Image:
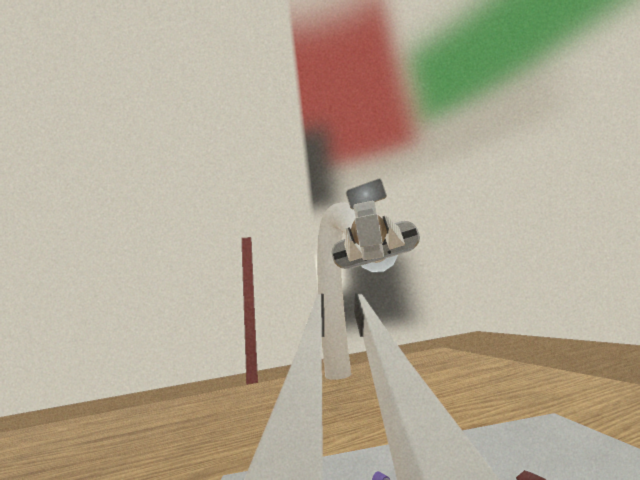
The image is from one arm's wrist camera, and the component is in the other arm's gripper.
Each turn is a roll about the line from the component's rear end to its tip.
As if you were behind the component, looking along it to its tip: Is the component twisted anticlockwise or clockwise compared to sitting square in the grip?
anticlockwise
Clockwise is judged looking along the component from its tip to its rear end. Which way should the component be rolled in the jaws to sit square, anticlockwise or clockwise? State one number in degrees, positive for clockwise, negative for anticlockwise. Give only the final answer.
-8
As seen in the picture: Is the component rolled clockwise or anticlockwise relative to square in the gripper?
clockwise
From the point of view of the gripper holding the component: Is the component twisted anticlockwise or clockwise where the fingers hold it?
anticlockwise
